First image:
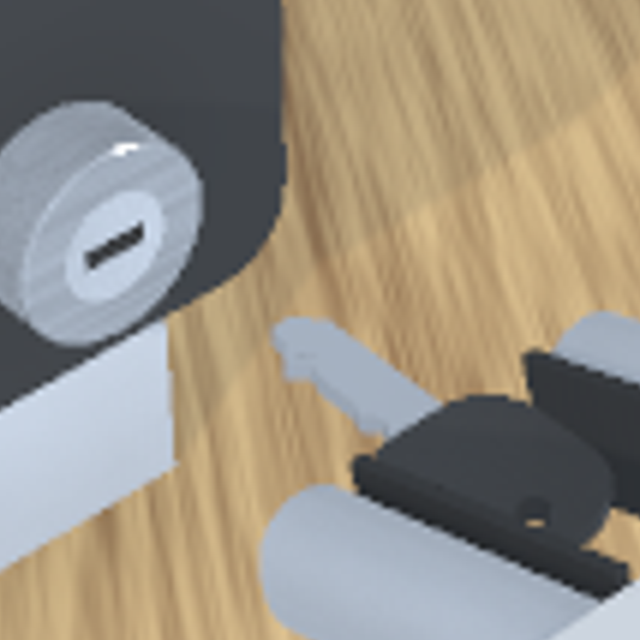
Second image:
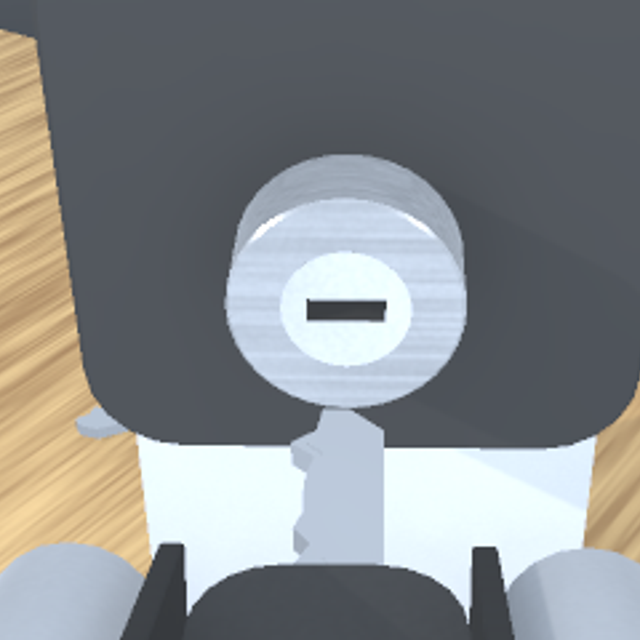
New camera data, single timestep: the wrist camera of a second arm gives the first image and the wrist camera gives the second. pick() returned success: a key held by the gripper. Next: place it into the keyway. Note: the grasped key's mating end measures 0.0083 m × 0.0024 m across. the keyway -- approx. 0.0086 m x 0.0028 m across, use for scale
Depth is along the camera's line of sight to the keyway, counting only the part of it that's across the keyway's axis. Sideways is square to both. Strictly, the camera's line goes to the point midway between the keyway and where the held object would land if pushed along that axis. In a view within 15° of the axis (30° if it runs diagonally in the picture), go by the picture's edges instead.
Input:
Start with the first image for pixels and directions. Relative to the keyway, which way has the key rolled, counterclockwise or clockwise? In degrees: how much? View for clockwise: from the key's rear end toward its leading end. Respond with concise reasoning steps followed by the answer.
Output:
Across its leading end, its midline runs from (271, 336) to (288, 325)
Matched to the keyway, that would run from (271, 336) to (288, 325)
So it's rolled about 0°
=> 0 degrees

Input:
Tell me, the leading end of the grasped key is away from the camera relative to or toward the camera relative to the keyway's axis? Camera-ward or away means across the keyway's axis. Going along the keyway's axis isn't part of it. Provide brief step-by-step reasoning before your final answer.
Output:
The first image: leading end at (280, 331), keyway at (114, 246)
The second image: leading end at (337, 420), keyway at (346, 310)
Let g be the gap along the axis, d the offset away from the first image's camera, and s the offset downward in the first image
s ≈ -3.5 mm
In the first image it looks 19.4 mm out along the axis: 0.77 g + 0.64 d = 19.4
In the second image it looks -0.3 mm across the axis (right is positive): 0.63 d - 0.78 s = -0.3
Solving: g = 29.2 mm, d = -4.8 mm
=> Toward

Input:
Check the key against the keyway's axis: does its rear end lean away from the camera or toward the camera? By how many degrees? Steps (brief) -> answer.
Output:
Leading end at (280, 331)
30 mm back along its center line: (479, 482)
If it were straight, that would be at (478, 478)
The difference has a component of 3.9 px away from the camera
At about 5.09 px/mm, that's 3.9 / 5.09 = 0.8 mm
Its rear end leans asin(0.8 / 30) = 2° that way, so its leading end points toward the camera
=> Away, 2 degrees

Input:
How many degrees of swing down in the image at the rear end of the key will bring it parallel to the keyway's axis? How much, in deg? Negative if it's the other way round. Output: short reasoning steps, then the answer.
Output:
Leading end at (280, 331)
30 mm back along its center line: (479, 482)
If it were straight, that would be at (478, 478)
The difference has a component of 2.2 px down in the image
At about 10.17 px/mm, that's 2.2 / 10.17 = 0.2 mm
Its rear end leans asin(0.2 / 30) = 0° that way
=> 0
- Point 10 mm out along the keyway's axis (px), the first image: (169, 288)
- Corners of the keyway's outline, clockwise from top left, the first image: (84, 253), (143, 221), (145, 239), (86, 272)
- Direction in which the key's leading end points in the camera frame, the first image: [-0.60, -0.54, 0.59]
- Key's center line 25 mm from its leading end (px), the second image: (328, 619)
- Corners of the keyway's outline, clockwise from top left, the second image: (305, 299), (386, 299), (385, 321), (306, 321)
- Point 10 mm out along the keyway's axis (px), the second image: (343, 360)
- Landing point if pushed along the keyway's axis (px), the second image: (346, 262)
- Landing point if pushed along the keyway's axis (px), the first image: (112, 205)
